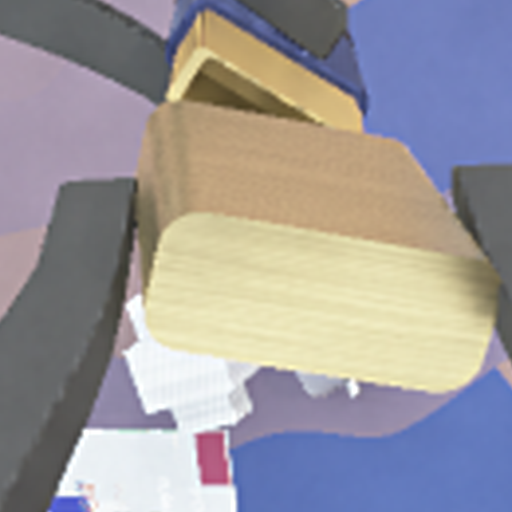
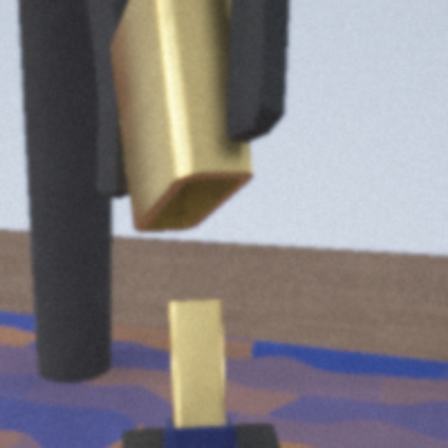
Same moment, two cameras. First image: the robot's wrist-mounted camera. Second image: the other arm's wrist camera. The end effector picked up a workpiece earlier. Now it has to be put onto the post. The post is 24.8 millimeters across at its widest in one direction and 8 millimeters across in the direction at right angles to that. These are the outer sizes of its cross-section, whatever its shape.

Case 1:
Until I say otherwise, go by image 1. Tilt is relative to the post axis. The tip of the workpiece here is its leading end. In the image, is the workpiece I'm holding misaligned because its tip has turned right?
No

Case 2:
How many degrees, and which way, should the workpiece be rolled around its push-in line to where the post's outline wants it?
19° clockwise.

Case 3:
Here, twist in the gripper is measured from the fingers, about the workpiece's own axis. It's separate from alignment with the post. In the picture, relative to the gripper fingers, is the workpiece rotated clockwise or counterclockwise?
It's rotated clockwise.
